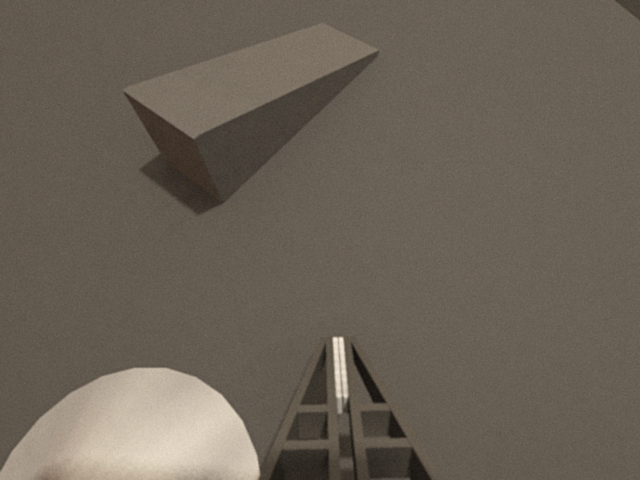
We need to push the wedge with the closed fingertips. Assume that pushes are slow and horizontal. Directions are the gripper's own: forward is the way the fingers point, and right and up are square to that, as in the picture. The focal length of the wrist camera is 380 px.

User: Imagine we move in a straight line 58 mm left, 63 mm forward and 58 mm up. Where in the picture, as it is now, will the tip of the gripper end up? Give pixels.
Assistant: (173, 118)

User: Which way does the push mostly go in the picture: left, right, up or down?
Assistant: up

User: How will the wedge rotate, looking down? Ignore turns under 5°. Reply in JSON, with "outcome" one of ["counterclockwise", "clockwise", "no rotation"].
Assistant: {"outcome": "clockwise"}

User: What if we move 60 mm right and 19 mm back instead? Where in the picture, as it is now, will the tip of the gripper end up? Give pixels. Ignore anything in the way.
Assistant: (609, 388)

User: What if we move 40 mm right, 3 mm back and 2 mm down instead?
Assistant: (489, 355)

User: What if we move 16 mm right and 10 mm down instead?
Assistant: (394, 374)

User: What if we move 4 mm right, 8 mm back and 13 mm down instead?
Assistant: (353, 401)

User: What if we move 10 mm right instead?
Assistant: (374, 343)

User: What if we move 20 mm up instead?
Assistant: (337, 278)
